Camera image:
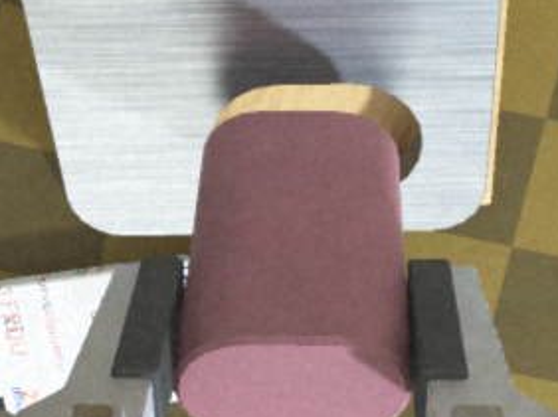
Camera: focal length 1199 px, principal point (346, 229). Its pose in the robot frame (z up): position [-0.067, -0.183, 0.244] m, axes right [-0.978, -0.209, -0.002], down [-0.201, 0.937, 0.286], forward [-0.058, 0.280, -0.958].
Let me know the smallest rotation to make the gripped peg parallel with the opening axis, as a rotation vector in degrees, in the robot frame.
[0, 0, 0]

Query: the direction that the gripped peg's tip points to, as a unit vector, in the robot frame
[0.10, -0.43, -0.90]

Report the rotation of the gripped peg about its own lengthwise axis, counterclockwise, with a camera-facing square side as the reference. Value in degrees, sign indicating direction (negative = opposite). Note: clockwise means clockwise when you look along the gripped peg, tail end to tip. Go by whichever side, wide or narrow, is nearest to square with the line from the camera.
2

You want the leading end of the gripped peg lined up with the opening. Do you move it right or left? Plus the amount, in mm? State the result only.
2.9 mm right

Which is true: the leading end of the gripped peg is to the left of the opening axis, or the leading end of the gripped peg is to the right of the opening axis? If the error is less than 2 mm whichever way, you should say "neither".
Left

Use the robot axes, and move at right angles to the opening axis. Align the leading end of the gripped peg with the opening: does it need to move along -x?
Yes

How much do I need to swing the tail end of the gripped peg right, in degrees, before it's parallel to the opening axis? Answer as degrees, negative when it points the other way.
0

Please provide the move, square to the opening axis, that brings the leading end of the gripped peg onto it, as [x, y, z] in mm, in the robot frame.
[-3.6, 3.6, -2.1]

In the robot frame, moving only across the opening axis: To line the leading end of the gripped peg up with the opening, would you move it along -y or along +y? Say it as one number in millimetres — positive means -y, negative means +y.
-3.6

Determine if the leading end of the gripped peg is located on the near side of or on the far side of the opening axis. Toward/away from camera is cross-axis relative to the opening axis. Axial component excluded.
Near side

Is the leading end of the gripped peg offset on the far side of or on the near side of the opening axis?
Near side

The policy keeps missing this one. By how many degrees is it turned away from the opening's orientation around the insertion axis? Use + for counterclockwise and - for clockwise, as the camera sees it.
-2°

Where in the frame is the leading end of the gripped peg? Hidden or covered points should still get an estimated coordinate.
(300, 158)

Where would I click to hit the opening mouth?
(316, 144)

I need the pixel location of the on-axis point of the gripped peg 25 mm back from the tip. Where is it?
(297, 254)

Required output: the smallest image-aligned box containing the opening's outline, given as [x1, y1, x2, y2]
[211, 84, 421, 200]

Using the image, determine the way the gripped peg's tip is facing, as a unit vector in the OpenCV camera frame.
[-0.01, -0.68, 0.73]

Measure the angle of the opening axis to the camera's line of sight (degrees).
38

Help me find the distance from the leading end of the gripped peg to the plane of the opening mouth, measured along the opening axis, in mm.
10.1

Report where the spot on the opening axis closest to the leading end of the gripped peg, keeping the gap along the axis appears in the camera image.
(316, 178)

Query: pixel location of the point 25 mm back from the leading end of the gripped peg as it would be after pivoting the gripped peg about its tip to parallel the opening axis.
(297, 254)

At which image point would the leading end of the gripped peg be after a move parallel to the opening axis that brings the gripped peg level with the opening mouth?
(301, 124)
